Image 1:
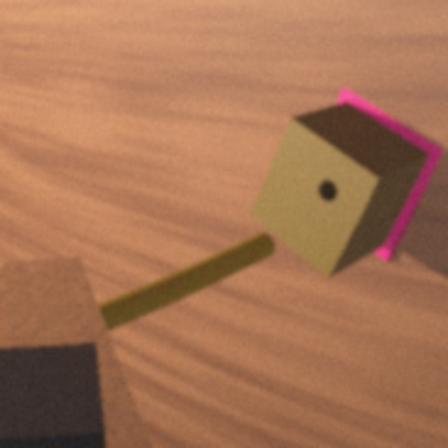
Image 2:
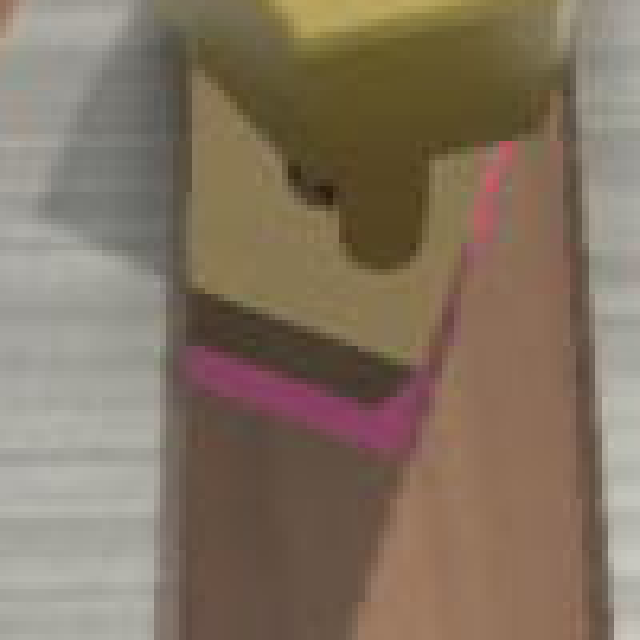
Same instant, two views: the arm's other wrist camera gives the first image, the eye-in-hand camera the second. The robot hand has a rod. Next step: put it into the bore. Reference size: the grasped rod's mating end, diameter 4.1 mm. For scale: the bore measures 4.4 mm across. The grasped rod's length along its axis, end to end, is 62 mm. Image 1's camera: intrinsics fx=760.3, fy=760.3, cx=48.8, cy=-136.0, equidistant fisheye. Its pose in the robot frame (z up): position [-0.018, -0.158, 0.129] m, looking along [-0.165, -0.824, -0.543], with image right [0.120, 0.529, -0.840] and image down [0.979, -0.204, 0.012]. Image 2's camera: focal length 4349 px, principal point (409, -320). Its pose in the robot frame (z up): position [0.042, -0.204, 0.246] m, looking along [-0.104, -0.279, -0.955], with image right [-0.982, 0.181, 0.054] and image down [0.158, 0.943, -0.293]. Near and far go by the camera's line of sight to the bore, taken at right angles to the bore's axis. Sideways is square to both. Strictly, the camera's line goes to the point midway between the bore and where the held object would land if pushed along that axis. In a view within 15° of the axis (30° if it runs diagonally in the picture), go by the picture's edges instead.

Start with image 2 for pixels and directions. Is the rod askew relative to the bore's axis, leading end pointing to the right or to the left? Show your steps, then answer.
Leading end at (382, 231)
30 mm back along its center line: (380, 64)
If it were straight, that would be at (474, 122)
The difference has a component of 92.8 px to the left
At about 24.79 px/mm, that's 92.8 / 24.79 = 3.7 mm
Its back end leans asin(3.7 / 30) = 7° that way, so its leading end points to the right
=> right
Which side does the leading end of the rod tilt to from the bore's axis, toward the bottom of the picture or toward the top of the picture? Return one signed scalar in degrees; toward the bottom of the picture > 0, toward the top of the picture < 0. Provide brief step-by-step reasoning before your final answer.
Leading end at (382, 231)
30 mm back along its center line: (380, 64)
If it were straight, that would be at (474, 122)
The difference has a component of 56.8 px toward the top of the picture
At about 24.72 px/mm, that's 56.8 / 24.72 = 2.3 mm
Its back end leans asin(2.3 / 30) = 4° that way, so its leading end points toward the bottom of the picture
=> 4
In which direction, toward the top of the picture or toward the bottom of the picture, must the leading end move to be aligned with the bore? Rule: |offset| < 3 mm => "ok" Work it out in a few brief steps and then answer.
Leading end at (382, 231), bore at (326, 168)
Gap along the axis ≈ 25.6 mm
Pushed straight in, it lands at (322, 302)
Its miss has a component of 134.0 px toward the bottom of the picture
Scale that way ≈ 19.05 px/mm
Offset = 134.0 / 19.05 = 7.0 mm
=> up
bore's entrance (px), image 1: (327, 191)
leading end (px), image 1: (268, 242)
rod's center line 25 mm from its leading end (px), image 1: (136, 303)
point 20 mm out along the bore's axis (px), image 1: (257, 219)
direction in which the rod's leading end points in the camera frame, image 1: [0.86, -0.06, 0.50]
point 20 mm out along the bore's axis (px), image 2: (372, 102)
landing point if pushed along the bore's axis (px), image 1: (359, 201)
